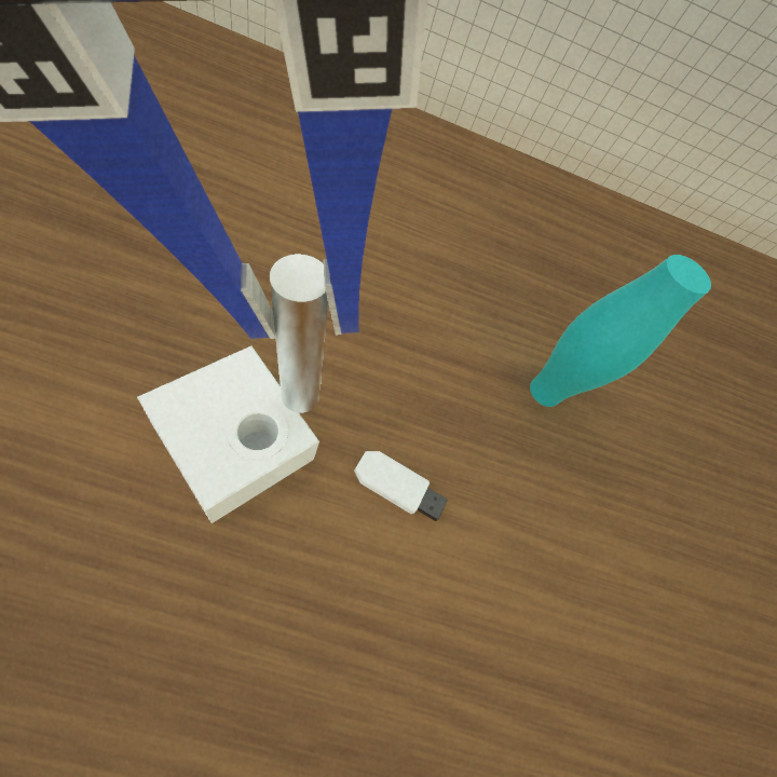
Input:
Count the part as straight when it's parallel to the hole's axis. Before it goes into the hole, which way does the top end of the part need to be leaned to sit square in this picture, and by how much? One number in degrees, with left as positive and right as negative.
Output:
-4.3°
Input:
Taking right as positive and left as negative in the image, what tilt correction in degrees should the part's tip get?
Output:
-4.3°
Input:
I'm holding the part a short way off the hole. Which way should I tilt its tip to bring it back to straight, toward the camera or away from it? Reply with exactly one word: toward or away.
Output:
toward
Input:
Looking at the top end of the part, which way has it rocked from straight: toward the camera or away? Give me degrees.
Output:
Toward the camera, 2.5°
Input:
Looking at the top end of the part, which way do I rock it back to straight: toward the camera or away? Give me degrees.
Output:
Away from the camera, 2.5°
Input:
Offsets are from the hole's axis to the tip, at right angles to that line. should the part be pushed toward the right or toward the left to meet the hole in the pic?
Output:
toward the left
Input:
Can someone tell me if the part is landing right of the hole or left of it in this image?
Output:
It's landing right of it.
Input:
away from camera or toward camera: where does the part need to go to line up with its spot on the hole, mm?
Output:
toward camera, 14 mm
